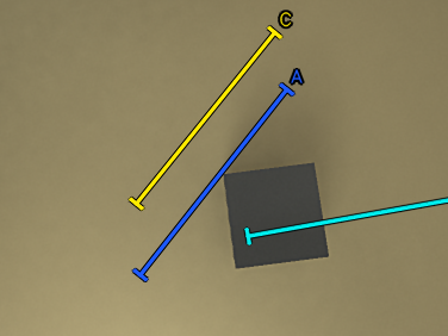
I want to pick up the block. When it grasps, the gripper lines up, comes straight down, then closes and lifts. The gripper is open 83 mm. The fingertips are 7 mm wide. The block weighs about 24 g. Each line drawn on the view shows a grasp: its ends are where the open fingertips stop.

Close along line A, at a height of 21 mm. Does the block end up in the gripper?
No.
